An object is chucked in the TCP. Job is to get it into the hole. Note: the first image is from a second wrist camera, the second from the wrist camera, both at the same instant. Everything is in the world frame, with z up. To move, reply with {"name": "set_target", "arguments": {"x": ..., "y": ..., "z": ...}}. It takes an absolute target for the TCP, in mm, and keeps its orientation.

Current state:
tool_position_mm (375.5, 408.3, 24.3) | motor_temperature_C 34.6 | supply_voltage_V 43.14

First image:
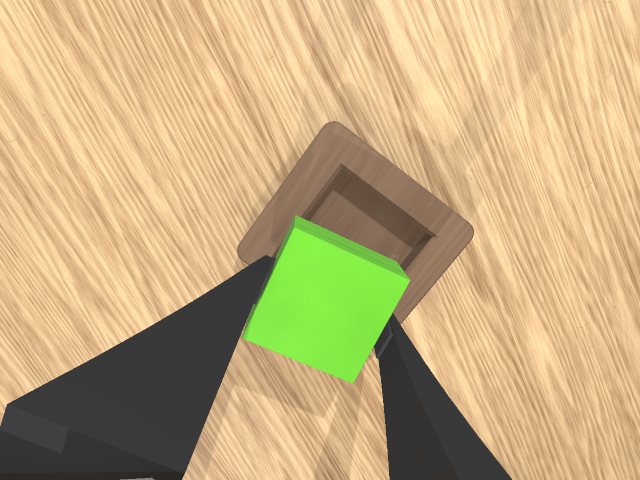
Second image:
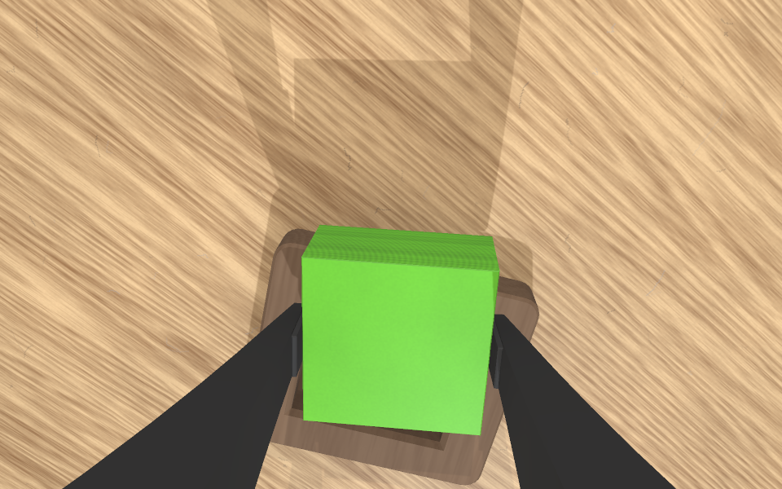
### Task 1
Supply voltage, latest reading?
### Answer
43.14 V
